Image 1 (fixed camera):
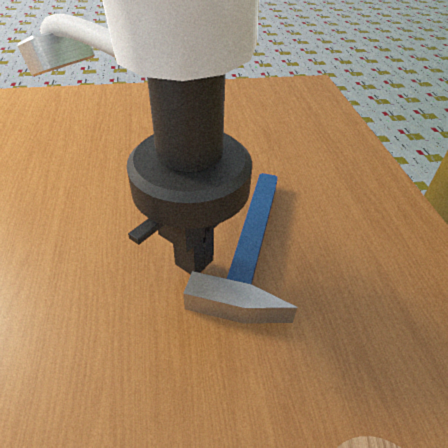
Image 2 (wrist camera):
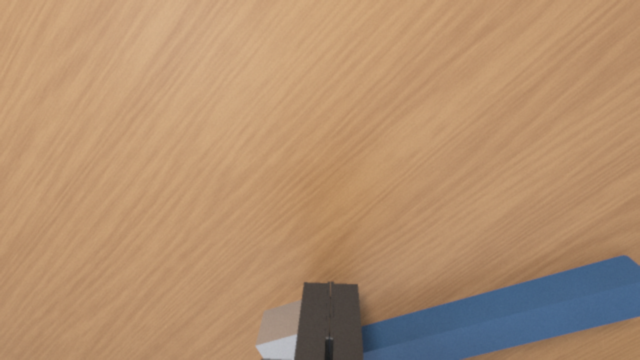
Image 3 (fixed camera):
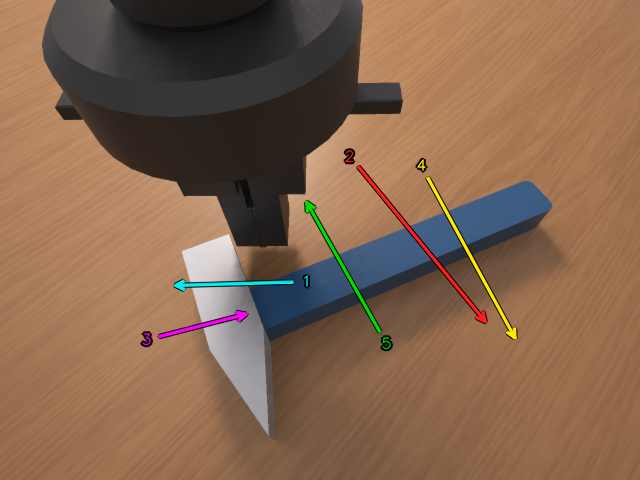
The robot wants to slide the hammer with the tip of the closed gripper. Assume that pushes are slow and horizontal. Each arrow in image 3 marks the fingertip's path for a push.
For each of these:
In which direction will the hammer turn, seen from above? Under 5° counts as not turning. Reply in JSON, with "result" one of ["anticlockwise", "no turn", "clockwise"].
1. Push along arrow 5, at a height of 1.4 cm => {"result": "anticlockwise"}
